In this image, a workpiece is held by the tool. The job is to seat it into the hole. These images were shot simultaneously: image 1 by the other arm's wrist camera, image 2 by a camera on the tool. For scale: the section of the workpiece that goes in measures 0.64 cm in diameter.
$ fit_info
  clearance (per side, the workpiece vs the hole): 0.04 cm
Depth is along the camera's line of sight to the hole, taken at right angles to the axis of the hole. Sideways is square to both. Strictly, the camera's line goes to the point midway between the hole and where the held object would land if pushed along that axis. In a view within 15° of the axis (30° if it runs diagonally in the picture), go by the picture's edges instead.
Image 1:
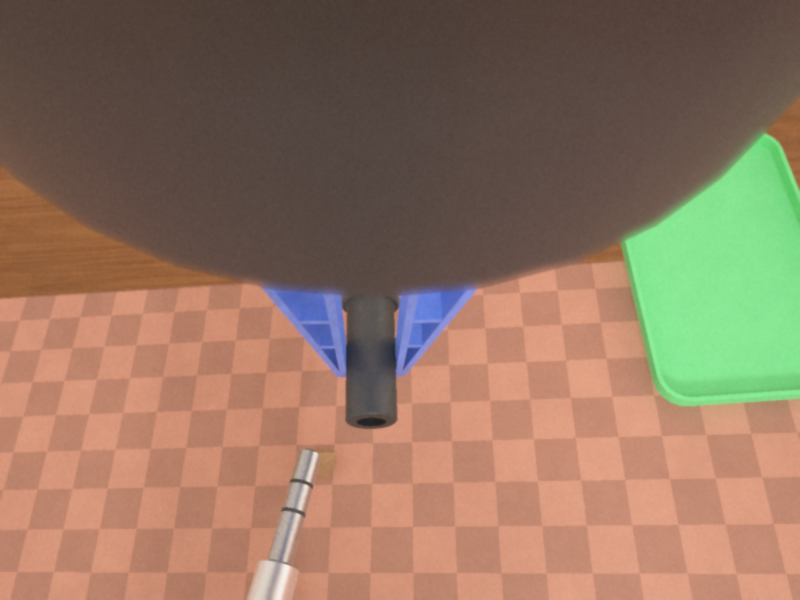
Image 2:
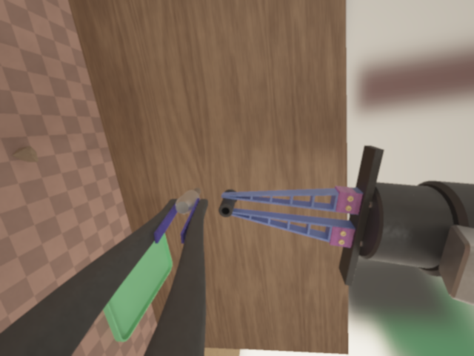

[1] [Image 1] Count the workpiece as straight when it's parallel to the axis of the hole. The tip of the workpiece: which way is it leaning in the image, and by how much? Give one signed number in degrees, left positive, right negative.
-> -12°
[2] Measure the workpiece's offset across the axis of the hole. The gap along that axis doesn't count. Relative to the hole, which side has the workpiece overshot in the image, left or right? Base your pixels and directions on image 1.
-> Left
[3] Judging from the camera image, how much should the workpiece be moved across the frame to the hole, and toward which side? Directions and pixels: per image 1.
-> 15.3 mm toward the right
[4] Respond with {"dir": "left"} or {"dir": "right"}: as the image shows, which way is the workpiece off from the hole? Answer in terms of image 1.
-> {"dir": "left"}
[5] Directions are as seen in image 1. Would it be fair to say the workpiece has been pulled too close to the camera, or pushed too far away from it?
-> pushed
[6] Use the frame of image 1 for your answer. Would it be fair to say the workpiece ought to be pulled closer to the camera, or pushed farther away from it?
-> pulled
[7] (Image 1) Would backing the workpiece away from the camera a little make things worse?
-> Yes
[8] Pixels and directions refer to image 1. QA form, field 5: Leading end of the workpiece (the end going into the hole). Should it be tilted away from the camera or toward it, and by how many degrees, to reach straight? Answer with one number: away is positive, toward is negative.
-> -8°
